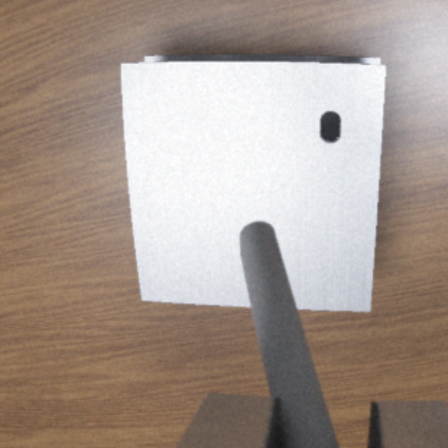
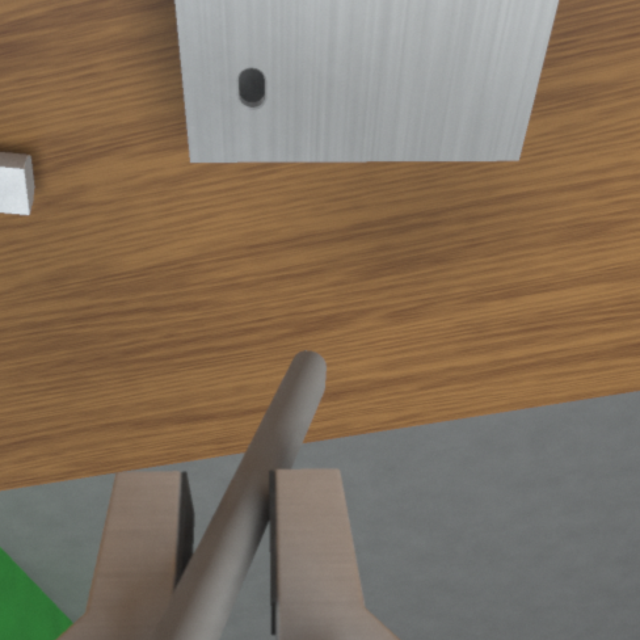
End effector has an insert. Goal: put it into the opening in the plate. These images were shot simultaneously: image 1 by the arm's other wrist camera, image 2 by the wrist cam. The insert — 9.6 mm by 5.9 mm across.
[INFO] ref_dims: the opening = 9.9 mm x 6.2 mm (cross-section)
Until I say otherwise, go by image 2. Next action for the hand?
Tilt the insert's back end 16° right and 17° farther from the camera, pivoting on its tip. Move the insert 9.9 mm left and 0.5 mm closer to the camera. Then push it straight in.
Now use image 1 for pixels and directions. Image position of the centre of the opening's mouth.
(330, 127)
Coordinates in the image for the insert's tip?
(257, 244)
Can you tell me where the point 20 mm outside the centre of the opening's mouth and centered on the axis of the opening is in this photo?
(329, 142)
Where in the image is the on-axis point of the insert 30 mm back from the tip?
(296, 398)
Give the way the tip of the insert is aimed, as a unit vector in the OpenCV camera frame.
[-0.26, -0.60, 0.75]
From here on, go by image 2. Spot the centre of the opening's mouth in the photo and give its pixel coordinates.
(251, 89)
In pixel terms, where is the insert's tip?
(308, 375)
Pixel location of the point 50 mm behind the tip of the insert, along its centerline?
(211, 584)
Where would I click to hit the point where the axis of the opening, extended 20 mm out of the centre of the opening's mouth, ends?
(251, 138)
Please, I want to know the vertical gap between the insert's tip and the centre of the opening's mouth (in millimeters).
89.4 mm
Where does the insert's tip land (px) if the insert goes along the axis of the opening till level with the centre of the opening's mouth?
(294, 90)
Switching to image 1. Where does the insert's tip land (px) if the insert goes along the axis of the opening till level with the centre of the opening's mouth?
(298, 125)
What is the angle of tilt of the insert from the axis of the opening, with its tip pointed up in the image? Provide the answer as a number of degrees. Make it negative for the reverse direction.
+17
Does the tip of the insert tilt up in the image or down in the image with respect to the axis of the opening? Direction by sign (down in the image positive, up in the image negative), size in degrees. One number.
-17
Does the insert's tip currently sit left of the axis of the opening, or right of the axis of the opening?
Left
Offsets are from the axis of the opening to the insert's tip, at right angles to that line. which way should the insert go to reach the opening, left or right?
right
